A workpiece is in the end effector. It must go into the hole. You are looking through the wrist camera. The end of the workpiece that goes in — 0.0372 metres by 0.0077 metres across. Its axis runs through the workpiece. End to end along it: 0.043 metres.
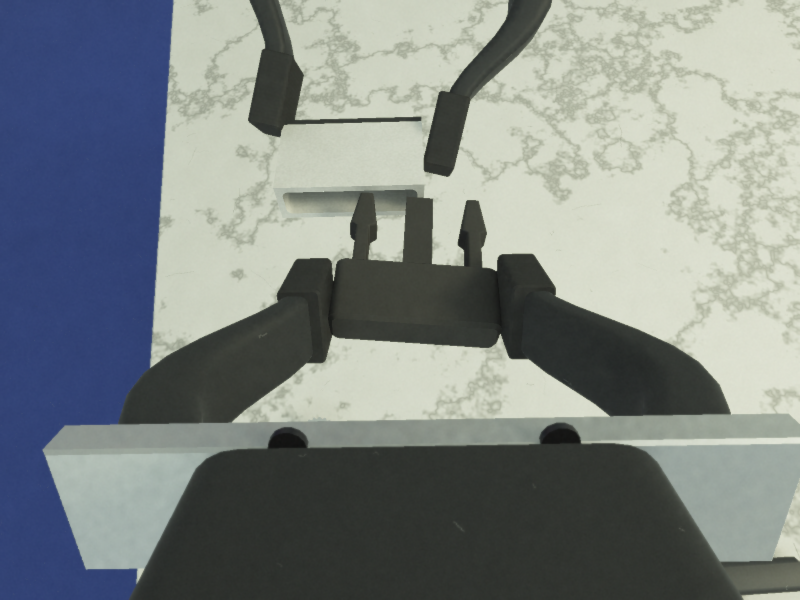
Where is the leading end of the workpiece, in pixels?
(418, 206)
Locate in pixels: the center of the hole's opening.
(350, 201)
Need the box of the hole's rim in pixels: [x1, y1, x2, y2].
[281, 189, 417, 213]
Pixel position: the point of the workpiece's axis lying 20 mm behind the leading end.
(416, 259)
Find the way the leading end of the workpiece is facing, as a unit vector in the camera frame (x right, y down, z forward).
[0.05, -0.81, 0.59]
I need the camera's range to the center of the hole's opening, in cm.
16.2 cm
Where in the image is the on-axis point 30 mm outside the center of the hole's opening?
(346, 289)
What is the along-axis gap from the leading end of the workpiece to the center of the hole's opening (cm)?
0.27
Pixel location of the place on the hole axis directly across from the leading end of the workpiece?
(350, 208)
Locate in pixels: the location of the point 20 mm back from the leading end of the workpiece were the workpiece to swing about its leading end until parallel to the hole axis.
(420, 263)
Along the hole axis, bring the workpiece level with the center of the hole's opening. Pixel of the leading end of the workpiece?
(418, 199)
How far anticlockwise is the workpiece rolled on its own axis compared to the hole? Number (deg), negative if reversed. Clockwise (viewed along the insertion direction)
-4
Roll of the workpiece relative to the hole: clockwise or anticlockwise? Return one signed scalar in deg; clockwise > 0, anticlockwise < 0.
+4
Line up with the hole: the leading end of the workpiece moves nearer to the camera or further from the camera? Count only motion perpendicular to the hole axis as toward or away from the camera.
further
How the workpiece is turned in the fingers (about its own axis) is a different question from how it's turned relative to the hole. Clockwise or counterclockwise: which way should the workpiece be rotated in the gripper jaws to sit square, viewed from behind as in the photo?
Counterclockwise
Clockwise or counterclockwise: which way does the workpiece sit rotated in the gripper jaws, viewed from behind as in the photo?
Clockwise
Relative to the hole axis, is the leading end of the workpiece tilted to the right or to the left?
right
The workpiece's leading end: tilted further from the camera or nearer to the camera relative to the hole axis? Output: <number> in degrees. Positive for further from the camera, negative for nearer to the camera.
+5
